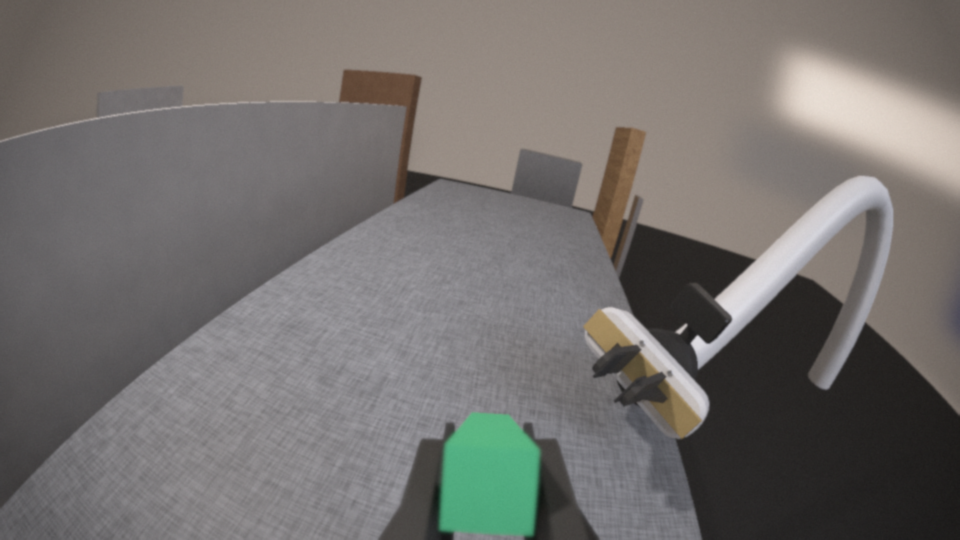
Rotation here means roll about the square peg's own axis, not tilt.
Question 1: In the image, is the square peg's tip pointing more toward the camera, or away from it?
Away

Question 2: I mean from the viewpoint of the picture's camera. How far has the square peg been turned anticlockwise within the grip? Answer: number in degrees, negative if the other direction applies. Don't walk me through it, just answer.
-4

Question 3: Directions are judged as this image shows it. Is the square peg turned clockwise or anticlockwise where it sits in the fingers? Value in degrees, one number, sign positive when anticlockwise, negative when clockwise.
-4
